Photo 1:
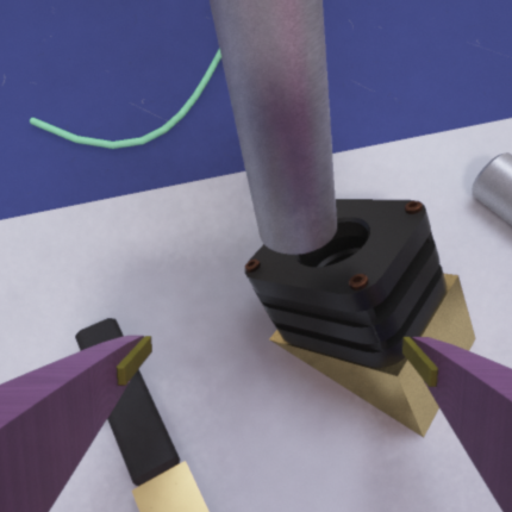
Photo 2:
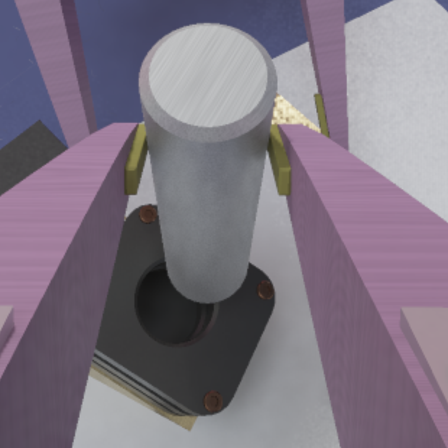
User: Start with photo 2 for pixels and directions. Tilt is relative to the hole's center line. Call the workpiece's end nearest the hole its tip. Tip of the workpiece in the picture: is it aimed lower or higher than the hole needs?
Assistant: lower

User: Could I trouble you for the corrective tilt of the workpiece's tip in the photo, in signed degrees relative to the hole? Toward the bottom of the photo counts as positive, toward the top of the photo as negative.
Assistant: -6°

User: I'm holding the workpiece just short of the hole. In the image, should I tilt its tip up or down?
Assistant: Up

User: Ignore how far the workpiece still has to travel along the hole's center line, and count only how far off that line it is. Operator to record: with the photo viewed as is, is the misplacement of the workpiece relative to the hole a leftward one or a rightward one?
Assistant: Rightward

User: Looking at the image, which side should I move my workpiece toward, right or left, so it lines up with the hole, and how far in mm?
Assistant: Left, 6.3 mm

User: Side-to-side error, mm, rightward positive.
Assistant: 6.3 mm

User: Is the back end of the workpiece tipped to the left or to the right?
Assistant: left

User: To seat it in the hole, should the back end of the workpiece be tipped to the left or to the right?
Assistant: right

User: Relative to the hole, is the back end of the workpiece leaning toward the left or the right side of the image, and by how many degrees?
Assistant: Toward the left side, 16 degrees

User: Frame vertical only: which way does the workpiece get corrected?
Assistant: Toward the bottom
